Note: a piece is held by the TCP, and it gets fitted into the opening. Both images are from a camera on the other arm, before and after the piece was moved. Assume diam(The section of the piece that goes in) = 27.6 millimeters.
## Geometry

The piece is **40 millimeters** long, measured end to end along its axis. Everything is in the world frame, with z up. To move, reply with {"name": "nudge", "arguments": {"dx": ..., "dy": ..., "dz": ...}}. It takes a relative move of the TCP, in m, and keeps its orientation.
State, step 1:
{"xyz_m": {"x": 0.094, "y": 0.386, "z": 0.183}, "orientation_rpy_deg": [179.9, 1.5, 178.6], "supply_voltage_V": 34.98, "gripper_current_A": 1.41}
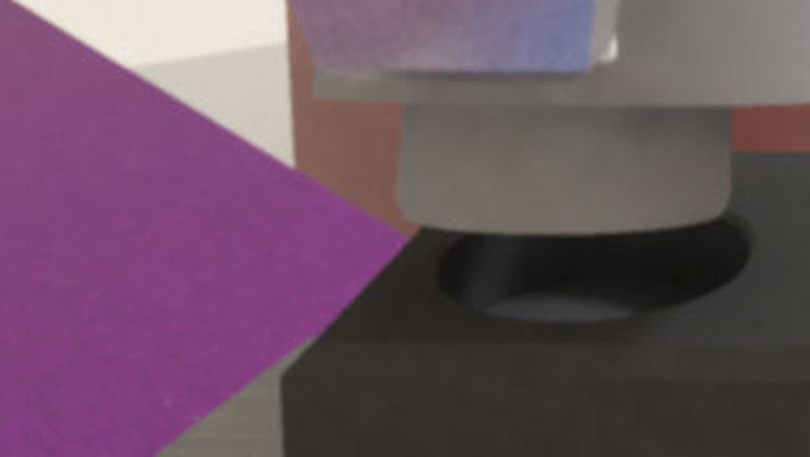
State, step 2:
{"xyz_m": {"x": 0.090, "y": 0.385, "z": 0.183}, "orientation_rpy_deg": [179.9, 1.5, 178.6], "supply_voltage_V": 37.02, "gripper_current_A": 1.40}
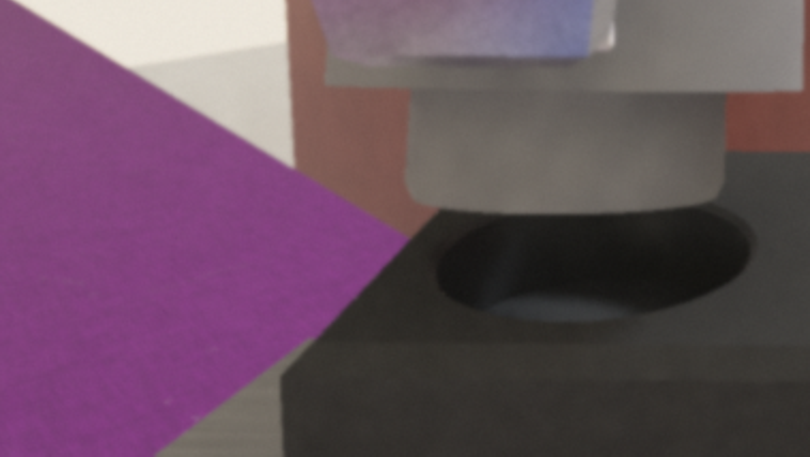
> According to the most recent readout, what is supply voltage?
37.02 V

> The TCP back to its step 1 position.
{"name": "nudge", "arguments": {"dx": 0.004, "dy": 0.001, "dz": 0.000}}

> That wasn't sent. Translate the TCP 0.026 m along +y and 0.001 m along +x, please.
{"name": "nudge", "arguments": {"dx": 0.001, "dy": 0.026, "dz": 0.000}}
